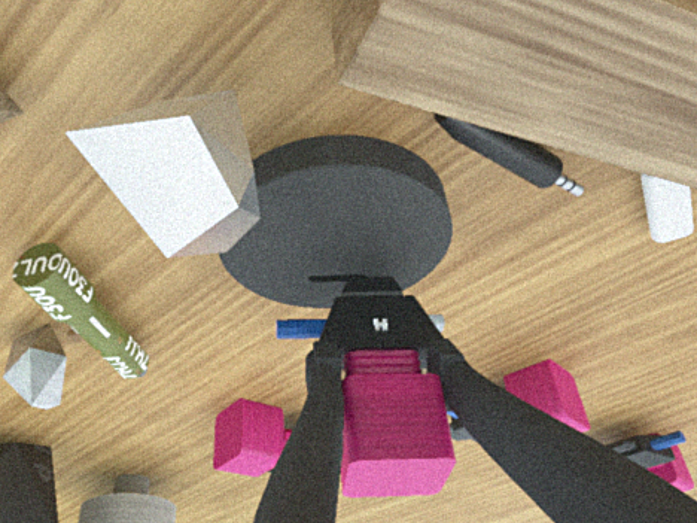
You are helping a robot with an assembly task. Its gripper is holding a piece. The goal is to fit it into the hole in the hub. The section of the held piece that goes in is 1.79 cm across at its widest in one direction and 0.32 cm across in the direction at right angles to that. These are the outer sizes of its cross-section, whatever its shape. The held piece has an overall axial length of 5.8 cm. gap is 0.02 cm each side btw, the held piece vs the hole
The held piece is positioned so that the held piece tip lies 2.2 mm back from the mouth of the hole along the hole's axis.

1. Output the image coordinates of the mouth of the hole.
(337, 278)
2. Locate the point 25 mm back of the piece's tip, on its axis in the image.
(380, 354)
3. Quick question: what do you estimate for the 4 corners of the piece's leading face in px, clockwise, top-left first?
(348, 276), (393, 276), (392, 281), (347, 281)
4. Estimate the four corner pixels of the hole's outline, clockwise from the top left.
(308, 275), (368, 274), (366, 281), (308, 282)
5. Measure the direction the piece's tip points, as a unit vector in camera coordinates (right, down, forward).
[-0.04, -0.73, 0.68]
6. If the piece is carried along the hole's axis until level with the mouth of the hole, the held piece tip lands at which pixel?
(369, 272)
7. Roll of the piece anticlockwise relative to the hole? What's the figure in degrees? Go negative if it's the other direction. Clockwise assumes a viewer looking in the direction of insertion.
0.0
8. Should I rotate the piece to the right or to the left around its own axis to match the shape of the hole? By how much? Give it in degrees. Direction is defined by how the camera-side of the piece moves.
0.0 deg
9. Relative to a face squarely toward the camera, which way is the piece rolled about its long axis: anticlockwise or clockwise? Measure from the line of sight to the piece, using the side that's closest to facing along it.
Clockwise
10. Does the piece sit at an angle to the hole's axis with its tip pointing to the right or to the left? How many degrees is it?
0.1 deg right
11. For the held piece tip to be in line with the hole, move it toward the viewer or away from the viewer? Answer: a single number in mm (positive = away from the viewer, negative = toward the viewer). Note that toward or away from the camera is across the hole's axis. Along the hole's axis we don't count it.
+1.3
